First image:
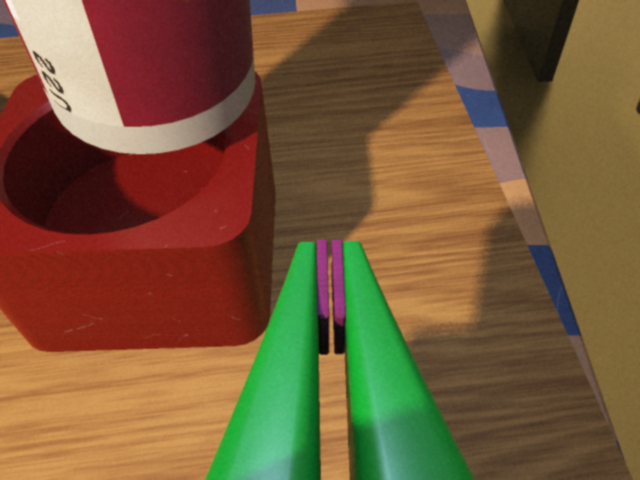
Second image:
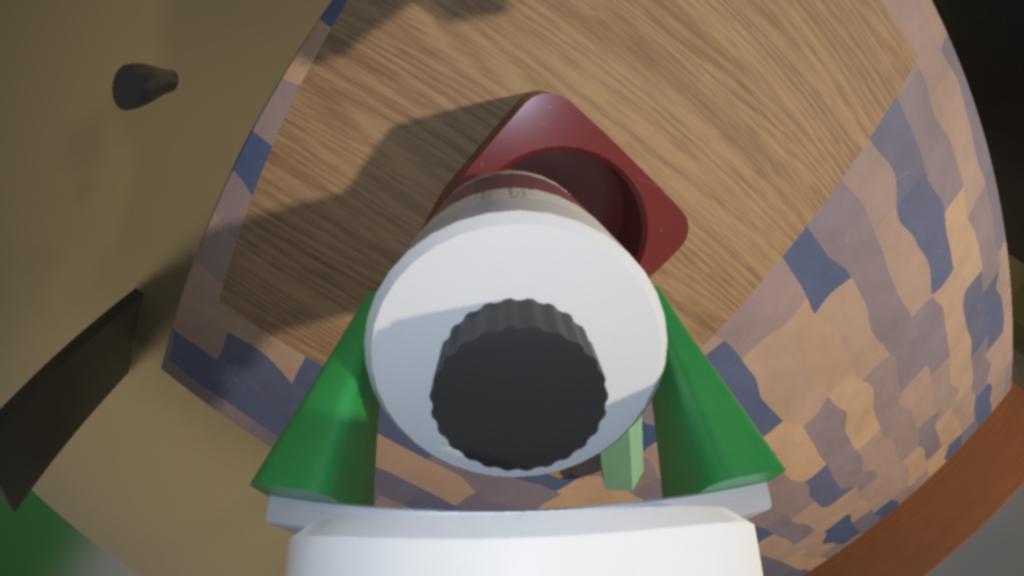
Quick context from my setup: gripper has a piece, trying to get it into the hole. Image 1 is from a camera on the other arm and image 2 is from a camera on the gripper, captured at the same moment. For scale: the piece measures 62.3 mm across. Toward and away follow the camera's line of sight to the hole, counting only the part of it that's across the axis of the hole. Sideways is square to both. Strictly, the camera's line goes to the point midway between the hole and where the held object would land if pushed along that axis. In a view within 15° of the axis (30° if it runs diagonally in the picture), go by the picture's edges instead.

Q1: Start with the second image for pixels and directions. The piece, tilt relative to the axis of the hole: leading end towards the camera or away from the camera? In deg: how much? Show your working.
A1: If it were straight, the piece would be seen about 22° from end-on
It's seen about 16° from end-on
Its tail end leans 22 - 16 = 6° towards the camera, so its leading end points away from the camera
Final answer: away, 6°
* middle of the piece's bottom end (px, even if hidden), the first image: (156, 84)
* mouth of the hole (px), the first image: (115, 145)
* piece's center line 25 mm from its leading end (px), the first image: (139, 15)
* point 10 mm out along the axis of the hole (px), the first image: (105, 120)
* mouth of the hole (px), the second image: (559, 237)
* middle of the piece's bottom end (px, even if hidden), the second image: (510, 253)
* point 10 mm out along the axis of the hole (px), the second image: (562, 246)
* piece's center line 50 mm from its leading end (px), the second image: (513, 305)
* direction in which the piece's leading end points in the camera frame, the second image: [-0.02, -0.35, 0.94]
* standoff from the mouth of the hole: 12.0 mm
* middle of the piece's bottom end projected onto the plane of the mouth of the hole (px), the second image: (509, 242)
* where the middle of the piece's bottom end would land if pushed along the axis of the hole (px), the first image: (165, 115)
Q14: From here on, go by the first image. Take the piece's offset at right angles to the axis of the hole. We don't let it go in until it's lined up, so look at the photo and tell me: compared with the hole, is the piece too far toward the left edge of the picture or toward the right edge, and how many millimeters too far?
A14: Toward the right edge, 18.1 mm
